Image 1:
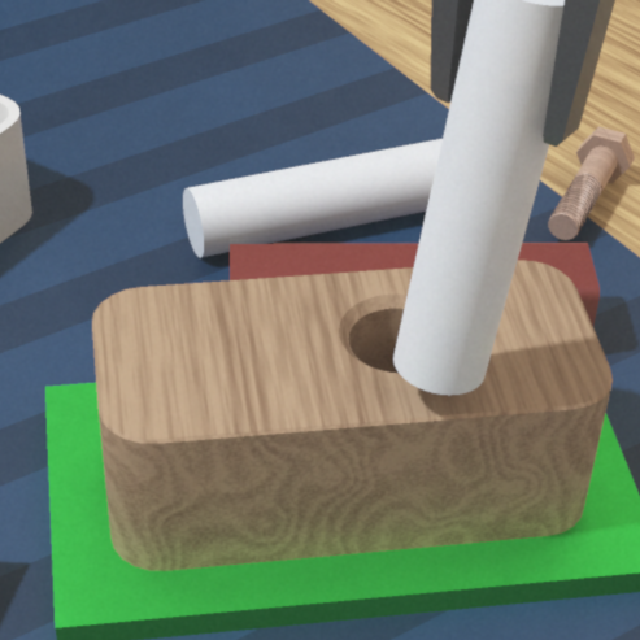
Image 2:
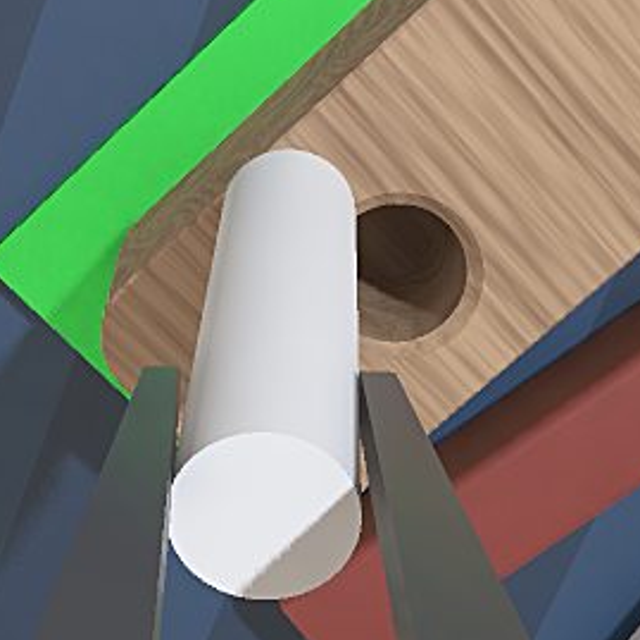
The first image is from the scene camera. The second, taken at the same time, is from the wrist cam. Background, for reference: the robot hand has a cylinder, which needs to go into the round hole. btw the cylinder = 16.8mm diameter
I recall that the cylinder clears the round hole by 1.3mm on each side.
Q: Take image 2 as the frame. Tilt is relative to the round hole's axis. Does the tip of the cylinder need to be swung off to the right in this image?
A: No.
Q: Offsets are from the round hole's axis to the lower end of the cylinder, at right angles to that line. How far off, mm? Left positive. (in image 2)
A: 11.7 mm
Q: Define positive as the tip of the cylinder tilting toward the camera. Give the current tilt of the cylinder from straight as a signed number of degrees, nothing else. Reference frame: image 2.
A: 6
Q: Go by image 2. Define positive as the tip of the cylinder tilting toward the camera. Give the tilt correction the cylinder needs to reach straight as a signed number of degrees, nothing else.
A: -6
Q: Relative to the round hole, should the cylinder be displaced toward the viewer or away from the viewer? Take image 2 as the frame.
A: Away from the viewer
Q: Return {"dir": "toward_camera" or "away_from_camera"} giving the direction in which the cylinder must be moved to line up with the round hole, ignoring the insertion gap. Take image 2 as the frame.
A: {"dir": "away_from_camera"}
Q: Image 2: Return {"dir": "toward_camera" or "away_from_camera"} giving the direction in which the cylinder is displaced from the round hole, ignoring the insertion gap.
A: {"dir": "toward_camera"}
